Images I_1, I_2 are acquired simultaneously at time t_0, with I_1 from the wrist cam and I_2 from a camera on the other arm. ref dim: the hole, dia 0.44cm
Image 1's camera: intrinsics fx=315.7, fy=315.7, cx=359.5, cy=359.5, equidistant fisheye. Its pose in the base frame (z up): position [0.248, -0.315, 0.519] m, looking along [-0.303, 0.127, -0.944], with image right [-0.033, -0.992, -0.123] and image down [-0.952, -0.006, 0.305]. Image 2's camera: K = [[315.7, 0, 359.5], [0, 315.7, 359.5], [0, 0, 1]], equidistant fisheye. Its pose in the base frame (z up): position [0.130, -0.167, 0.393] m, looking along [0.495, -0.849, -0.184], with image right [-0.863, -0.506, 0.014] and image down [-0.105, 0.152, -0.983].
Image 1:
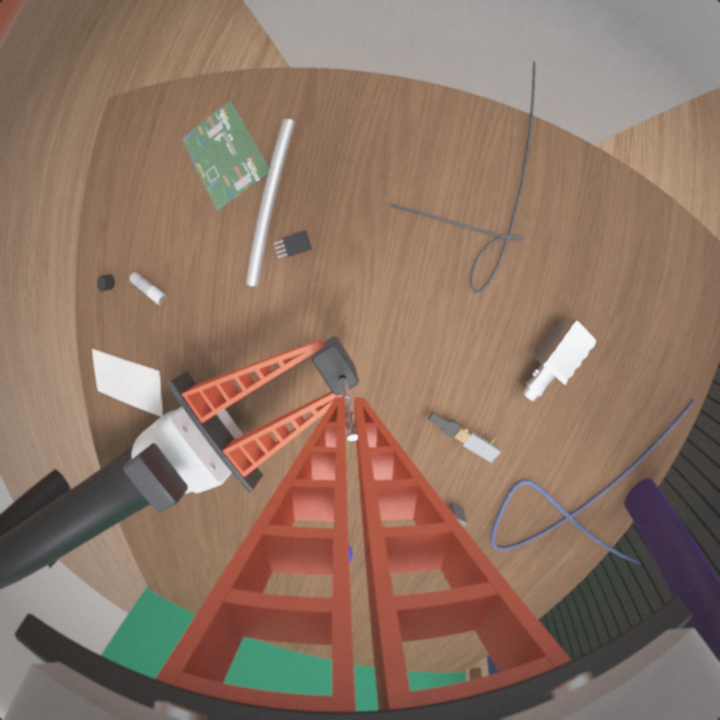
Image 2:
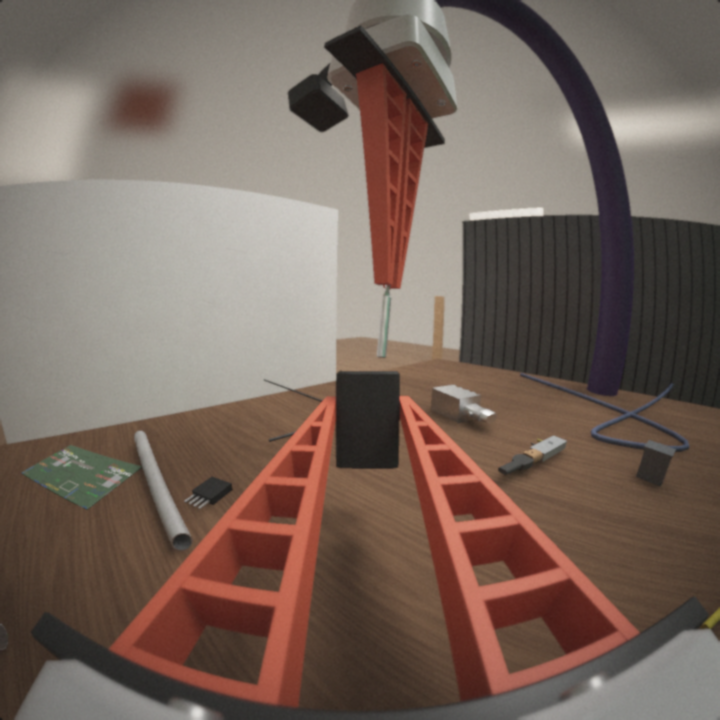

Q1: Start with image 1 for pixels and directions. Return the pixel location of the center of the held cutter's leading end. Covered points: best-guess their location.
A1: [342, 381]
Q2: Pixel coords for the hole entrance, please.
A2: [342, 378]
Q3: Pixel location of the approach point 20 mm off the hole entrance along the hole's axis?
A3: [343, 388]
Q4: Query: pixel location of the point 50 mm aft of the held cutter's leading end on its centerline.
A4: [351, 425]
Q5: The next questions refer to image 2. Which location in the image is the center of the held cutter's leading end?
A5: [381, 357]
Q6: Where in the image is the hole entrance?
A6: [381, 371]
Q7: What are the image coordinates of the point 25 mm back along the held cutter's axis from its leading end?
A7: [386, 300]
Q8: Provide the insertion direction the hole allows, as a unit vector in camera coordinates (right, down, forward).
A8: [-0.01, 1.00, -0.05]
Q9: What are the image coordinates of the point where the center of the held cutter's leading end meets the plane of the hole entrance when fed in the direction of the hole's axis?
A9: [381, 371]
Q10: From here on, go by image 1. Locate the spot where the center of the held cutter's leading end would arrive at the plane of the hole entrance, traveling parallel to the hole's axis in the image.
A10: [342, 378]
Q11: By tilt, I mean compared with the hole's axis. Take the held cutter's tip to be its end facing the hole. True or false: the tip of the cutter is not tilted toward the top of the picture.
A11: False
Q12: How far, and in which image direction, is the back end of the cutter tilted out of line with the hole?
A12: 2.4° to the right
